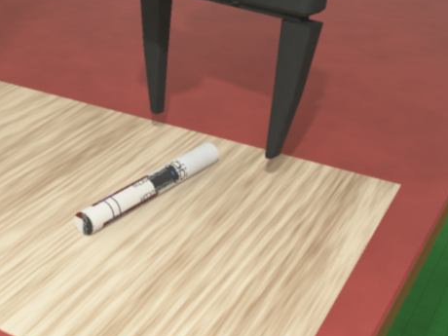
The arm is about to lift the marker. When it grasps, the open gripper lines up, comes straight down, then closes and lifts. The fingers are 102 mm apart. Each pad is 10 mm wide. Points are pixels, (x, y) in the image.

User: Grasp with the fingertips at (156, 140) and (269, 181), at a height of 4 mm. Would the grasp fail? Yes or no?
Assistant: No
